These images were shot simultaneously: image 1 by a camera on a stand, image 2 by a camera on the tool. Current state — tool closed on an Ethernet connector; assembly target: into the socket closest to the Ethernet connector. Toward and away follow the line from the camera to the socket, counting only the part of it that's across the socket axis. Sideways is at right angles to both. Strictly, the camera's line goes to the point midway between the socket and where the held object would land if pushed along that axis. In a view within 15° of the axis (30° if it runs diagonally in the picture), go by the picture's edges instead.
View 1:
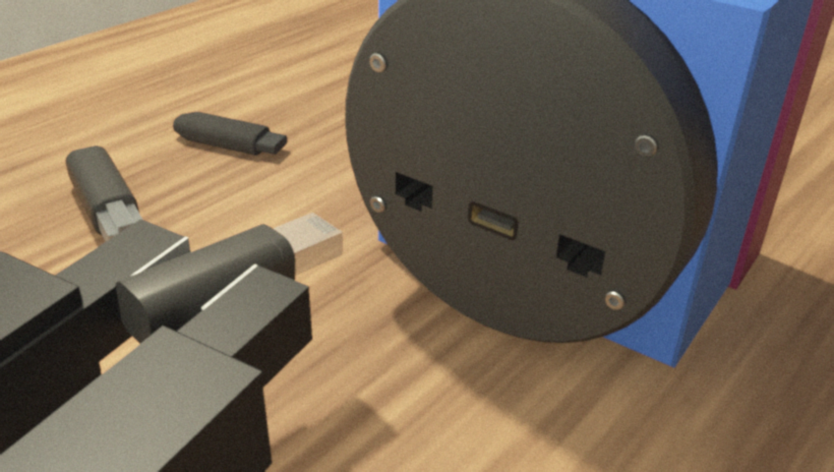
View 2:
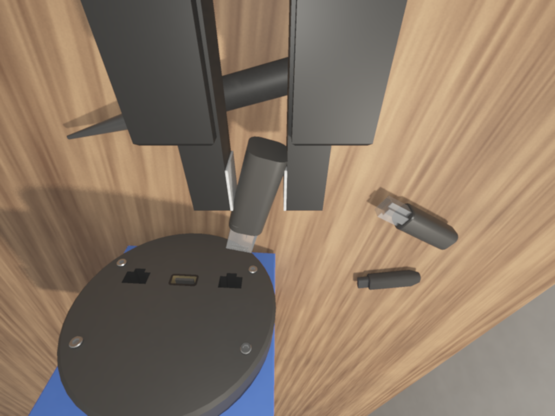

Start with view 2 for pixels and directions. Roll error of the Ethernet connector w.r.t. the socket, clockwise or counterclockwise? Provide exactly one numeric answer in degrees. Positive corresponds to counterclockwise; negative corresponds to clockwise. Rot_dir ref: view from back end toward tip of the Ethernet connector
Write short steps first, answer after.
Across its tip, its midline runs from (226, 242) to (251, 247)
Matched to the socket, that would run from (226, 242) to (251, 247)
So it's rolled about 0°
Answer: 0
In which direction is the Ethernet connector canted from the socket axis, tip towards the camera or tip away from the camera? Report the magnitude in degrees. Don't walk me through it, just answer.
Away, 4°
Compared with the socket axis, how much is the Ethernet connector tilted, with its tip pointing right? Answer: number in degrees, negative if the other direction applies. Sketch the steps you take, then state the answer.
Tip at (239, 245)
50 mm back along its center line: (267, 153)
If it were straight, that would be at (238, 145)
The difference has a component of 28.3 px right
At about 2.93 px/mm, that's 28.3 / 2.93 = 9.7 mm
Its back end leans asin(9.7 / 50) = 11° that way, so its tip points left
Answer: -11
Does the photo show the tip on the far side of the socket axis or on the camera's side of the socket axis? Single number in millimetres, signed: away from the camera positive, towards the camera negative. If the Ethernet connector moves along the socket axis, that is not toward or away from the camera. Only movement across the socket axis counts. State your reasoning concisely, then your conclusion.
View 2: tip at (239, 245), socket at (230, 282)
View 1: tip at (328, 233), socket at (413, 190)
Let g be the gap along the axis, d the offset away from view 2's camera, and s the offset to the right in view 2
s ≈ 5.0 mm
In view 2 it looks 16.0 mm out along the axis: 0.57 g + 0.82 d - 0.02 s = 16.0
In view 1 it looks -3.8 mm across the axis (down is positive): 0.78 d - 0.63 s = -3.8
Solving: g = 29.4 mm, d = -0.8 mm
Answer: -0.8
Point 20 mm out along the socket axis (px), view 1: (368, 223)
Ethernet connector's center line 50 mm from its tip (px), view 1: (142, 312)
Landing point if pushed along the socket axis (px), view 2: (239, 282)
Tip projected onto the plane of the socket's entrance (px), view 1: (398, 183)
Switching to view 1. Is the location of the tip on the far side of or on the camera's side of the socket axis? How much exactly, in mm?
Far side, 3.4 mm
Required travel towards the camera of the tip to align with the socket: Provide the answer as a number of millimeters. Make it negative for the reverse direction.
3.4
